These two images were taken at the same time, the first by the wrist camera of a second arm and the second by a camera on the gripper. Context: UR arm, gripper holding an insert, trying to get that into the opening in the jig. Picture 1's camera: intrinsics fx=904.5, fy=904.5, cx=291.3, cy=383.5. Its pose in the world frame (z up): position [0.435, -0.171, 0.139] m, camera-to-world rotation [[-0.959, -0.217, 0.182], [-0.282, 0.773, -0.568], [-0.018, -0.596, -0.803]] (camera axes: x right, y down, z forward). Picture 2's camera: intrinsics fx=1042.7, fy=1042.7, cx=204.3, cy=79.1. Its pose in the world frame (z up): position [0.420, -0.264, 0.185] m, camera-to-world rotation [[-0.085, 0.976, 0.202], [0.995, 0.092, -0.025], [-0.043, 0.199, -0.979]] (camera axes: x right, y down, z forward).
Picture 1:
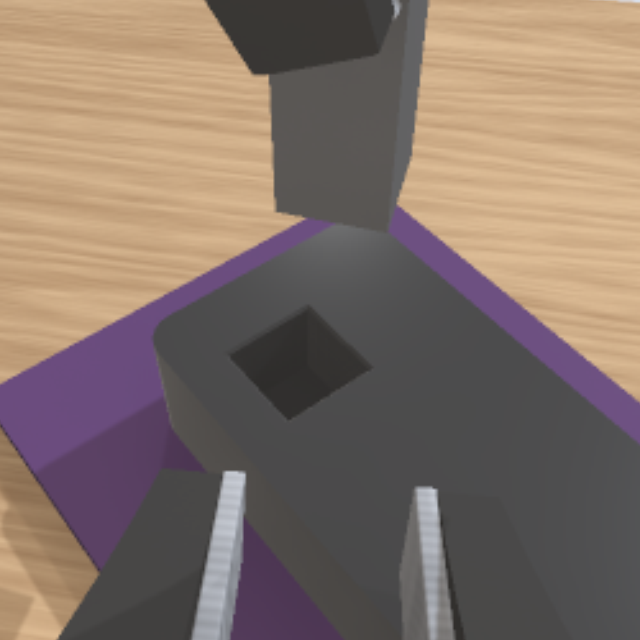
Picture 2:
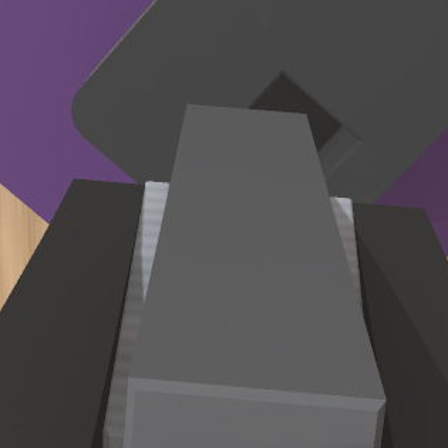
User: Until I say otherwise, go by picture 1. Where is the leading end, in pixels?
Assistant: (344, 187)
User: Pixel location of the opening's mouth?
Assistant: (298, 360)
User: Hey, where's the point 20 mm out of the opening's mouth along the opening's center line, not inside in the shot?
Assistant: (296, 271)
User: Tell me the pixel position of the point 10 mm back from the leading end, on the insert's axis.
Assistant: (347, 125)
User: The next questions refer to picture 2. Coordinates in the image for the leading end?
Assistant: (241, 165)
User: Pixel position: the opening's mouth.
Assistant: (286, 144)
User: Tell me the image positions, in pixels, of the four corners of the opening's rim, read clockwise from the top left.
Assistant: (283, 74), (359, 140), (290, 213), (214, 148)
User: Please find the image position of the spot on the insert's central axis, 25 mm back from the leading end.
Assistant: (242, 233)
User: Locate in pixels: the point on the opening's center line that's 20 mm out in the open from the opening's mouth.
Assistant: (291, 182)
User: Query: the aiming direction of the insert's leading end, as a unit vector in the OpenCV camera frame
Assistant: [0.03, -0.20, 0.98]
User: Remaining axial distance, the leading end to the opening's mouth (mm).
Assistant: 30.1 mm
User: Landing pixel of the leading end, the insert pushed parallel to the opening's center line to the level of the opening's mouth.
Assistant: (243, 110)
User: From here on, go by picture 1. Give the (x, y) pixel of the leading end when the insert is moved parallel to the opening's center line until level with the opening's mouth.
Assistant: (339, 332)
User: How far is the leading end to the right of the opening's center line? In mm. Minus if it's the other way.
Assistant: +6.4
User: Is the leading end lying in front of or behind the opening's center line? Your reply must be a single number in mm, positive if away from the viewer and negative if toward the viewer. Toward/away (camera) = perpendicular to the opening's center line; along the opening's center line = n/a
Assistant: +5.7
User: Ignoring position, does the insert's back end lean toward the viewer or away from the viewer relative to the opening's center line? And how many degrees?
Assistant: 1 deg toward
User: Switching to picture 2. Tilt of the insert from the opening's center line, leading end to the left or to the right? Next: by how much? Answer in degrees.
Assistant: 1 deg left
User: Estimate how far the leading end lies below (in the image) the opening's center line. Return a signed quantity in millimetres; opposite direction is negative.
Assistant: -5.3
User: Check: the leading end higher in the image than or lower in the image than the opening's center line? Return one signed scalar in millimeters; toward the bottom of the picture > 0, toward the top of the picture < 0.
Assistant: -5.3
